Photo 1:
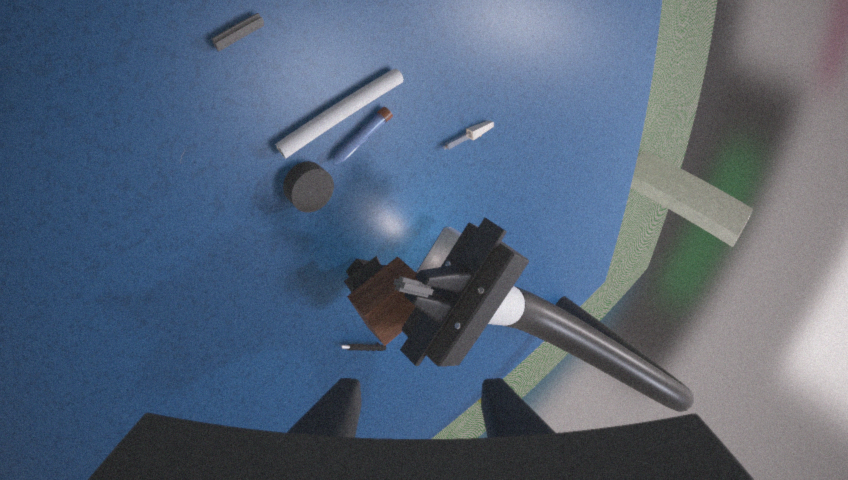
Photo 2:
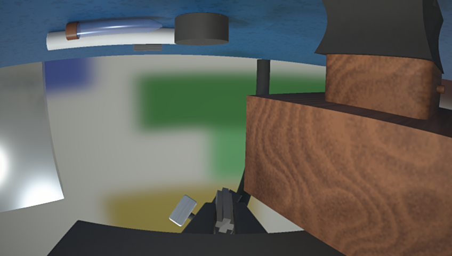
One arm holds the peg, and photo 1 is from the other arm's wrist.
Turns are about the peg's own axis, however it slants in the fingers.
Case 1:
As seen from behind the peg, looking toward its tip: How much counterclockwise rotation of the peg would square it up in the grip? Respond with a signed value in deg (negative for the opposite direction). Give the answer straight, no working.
16
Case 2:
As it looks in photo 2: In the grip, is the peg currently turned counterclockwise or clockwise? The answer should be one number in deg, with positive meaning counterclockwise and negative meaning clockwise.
-16
